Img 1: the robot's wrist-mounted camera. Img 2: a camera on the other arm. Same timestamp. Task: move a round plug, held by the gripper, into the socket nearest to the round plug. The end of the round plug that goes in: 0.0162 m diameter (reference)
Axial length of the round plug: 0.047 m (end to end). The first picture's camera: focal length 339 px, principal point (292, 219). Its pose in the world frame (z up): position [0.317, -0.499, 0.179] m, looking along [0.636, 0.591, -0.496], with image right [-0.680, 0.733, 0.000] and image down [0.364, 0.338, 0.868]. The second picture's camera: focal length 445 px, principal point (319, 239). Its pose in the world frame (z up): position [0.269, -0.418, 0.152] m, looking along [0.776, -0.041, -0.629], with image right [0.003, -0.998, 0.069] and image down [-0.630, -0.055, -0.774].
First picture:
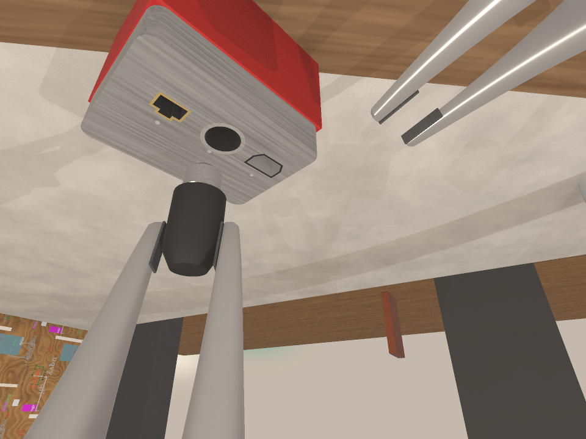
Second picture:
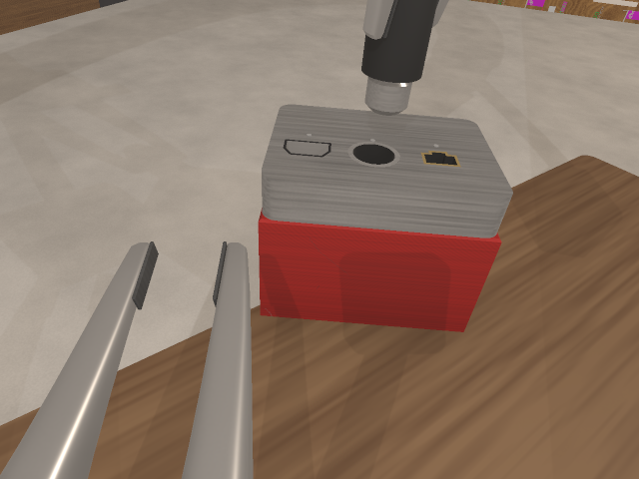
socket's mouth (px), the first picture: (223, 139)
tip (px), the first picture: (204, 170)
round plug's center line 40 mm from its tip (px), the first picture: (191, 253)
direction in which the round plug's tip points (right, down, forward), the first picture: [0.00, -0.87, 0.50]
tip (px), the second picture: (385, 109)
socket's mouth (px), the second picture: (373, 153)
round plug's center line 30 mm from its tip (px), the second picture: (399, 24)
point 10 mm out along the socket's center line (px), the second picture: (377, 129)
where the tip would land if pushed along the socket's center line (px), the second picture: (379, 145)
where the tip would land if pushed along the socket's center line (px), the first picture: (208, 145)
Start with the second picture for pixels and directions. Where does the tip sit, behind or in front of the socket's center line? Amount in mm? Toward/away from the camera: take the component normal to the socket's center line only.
behind, 8.1 mm
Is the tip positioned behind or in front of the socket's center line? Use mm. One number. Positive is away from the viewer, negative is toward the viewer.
8.1
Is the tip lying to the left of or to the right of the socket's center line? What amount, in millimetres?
right, 1.4 mm
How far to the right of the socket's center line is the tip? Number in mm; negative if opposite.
1.4
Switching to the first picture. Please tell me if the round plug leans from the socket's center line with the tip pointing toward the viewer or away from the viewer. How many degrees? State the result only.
0°
